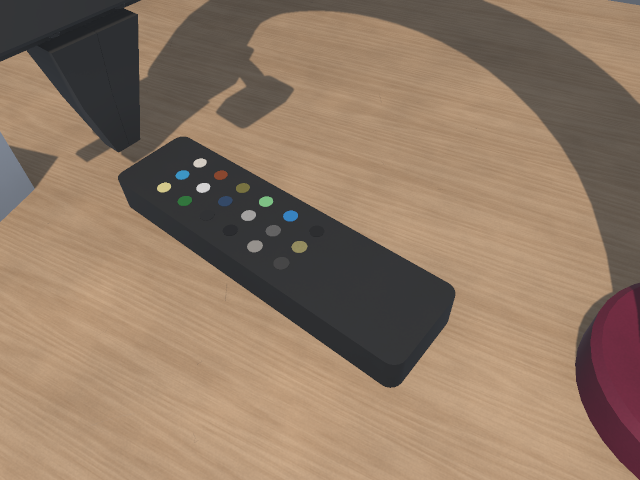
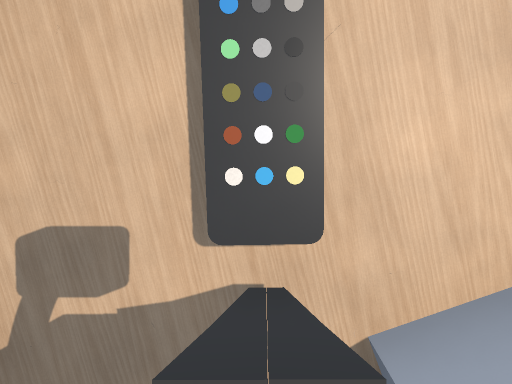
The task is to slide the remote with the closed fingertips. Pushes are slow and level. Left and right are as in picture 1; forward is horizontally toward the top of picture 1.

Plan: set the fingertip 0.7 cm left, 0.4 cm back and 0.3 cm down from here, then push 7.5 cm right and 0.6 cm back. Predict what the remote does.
It slides, and turns clockwise by about 15° (seen from above).
